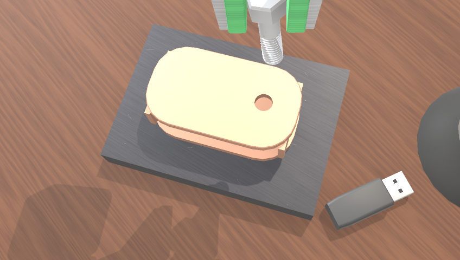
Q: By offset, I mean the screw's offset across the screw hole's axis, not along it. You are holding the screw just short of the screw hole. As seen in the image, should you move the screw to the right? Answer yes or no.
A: No
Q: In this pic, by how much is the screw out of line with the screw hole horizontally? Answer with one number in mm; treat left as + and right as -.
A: -4.0 mm
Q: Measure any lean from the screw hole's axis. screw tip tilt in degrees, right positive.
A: 4.9
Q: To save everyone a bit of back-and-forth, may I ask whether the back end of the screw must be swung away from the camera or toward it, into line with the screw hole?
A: Toward
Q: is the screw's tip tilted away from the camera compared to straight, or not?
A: no
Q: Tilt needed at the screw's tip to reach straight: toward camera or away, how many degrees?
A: Away, 10.2°
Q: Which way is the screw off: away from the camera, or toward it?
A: away
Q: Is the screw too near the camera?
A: No
